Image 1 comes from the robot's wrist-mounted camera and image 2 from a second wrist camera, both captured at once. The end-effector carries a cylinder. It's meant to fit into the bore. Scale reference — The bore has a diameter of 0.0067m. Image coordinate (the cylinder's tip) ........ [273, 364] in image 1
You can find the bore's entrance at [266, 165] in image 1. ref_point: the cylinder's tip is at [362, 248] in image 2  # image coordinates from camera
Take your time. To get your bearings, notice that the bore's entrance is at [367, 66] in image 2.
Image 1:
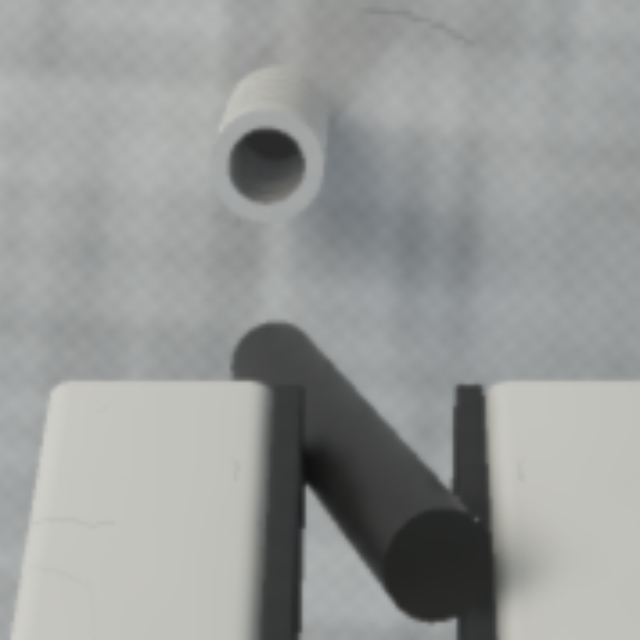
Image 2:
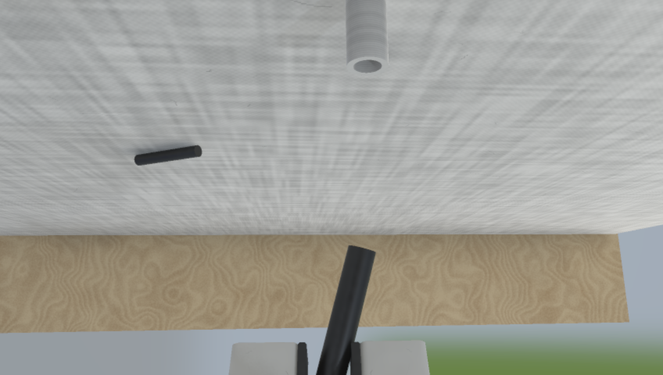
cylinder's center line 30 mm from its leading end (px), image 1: [391, 508]
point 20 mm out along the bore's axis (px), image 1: [254, 219]
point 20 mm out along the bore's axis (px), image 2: [369, 148]
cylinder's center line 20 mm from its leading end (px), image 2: [338, 345]
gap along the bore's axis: 0.0432 m
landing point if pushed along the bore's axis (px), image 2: [357, 57]
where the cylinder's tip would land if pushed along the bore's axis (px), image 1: [296, 217]
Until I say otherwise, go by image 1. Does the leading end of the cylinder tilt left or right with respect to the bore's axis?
left
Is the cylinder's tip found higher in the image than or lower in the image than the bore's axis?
lower
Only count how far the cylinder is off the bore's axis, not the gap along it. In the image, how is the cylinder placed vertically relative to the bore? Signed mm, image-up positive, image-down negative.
-4.5 mm
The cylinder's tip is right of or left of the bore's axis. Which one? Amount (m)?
right, 0.0026 m
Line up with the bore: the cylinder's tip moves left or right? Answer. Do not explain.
left
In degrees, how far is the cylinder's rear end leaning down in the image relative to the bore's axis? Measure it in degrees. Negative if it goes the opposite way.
-1
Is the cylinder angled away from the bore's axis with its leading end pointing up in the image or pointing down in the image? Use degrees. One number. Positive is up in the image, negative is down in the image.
-1
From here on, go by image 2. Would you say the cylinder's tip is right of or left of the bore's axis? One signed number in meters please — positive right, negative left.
-0.0022
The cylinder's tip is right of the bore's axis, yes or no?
no
